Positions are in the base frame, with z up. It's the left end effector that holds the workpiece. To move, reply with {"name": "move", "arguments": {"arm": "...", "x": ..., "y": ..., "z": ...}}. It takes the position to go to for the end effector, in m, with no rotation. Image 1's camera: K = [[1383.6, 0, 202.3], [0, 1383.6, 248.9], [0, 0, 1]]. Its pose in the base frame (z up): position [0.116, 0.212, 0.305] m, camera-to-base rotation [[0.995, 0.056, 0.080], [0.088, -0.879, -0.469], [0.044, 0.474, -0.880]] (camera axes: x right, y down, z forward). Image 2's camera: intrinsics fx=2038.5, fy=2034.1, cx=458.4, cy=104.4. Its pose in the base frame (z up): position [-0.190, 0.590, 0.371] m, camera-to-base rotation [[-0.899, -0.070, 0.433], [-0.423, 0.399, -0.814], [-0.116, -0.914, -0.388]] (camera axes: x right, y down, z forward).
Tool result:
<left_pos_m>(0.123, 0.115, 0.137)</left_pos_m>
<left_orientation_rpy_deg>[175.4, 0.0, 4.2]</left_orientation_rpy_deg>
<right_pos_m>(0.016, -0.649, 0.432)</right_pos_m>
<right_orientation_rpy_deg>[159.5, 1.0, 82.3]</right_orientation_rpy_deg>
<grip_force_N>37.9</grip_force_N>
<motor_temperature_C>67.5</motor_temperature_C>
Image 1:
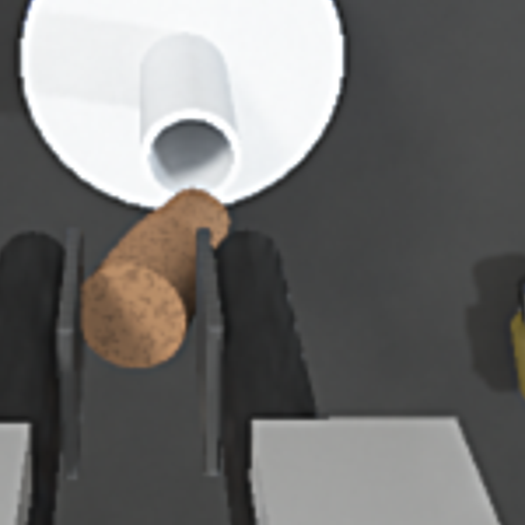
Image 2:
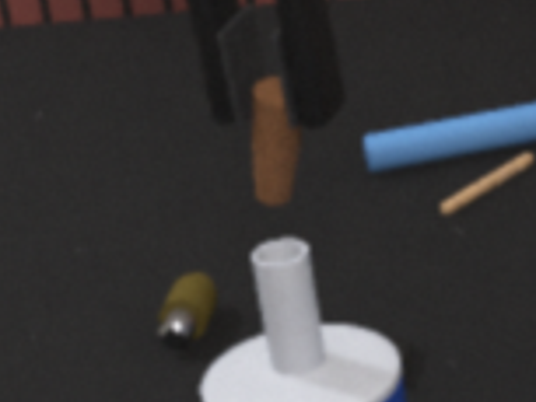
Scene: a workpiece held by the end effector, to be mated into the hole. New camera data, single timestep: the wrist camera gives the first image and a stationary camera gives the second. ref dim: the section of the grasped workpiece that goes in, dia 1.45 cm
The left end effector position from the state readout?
(0.123, 0.115, 0.137)

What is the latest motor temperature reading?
67.5 C

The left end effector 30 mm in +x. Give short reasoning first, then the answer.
Now at (0.123, 0.115, 0.137)
Move by (0.030, 0.000, 0.000)
x: 0.123 + 0.030 = 0.153
y: 0.115 + 0.000 = 0.115
z: 0.137 + 0.000 = 0.137
=> {"name": "move", "arguments": {"arm": "left", "x": 0.153, "y": 0.115, "z": 0.137}}

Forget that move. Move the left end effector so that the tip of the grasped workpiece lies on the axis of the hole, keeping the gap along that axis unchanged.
{"name": "move", "arguments": {"arm": "left", "x": 0.123, "y": 0.117, "z": 0.137}}
